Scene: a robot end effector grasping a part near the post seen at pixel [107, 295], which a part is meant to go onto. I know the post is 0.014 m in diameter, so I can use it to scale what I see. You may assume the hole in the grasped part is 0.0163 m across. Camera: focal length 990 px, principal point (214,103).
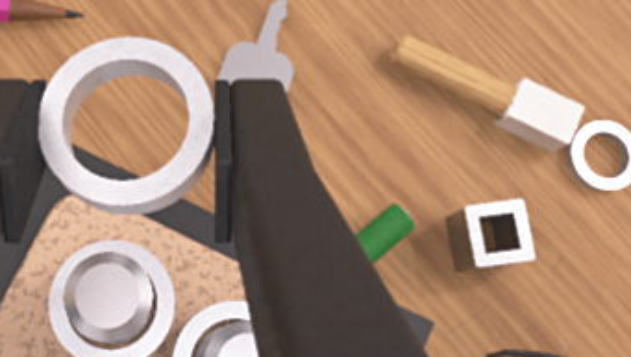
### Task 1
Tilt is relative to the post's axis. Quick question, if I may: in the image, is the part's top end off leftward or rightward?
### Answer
It is off 7° leftward.

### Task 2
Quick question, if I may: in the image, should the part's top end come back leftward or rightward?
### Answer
It should come back 7° rightward.

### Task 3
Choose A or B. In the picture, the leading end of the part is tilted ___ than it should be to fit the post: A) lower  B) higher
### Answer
A

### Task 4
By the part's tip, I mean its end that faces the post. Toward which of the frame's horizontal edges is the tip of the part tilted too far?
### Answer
Toward the bottom edge

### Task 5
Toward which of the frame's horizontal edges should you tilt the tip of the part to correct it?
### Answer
Toward the top edge

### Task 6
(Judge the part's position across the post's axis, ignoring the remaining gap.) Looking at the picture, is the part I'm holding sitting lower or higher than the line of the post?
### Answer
higher

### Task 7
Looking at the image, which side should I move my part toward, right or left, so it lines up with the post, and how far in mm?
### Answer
Left, 3.7 mm

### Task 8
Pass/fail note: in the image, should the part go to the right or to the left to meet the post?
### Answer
To the left
